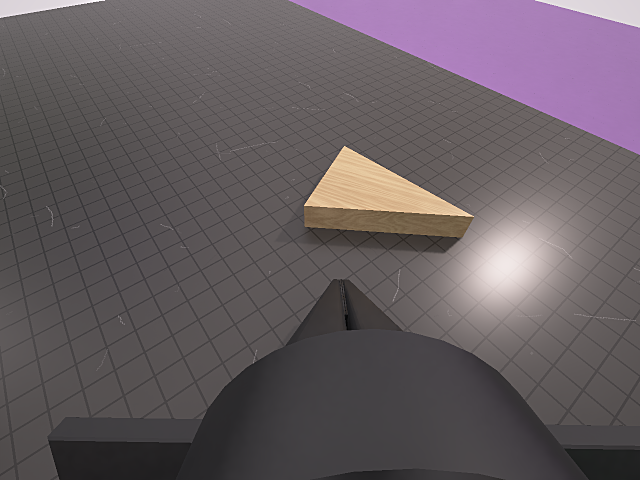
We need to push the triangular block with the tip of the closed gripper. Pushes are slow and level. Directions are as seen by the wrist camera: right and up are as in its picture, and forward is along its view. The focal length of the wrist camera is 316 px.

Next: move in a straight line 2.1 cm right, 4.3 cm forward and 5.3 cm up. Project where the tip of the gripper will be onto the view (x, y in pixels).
(370, 196)

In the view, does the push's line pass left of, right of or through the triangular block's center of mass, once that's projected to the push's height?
Through it

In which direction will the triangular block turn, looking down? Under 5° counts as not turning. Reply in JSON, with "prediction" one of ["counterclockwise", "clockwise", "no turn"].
{"prediction": "no turn"}

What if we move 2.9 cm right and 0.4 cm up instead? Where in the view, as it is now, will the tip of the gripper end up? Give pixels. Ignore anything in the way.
(399, 284)

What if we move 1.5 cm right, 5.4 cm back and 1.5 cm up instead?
(400, 274)

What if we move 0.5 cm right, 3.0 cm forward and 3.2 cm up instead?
(345, 229)

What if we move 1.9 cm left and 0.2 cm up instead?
(300, 289)
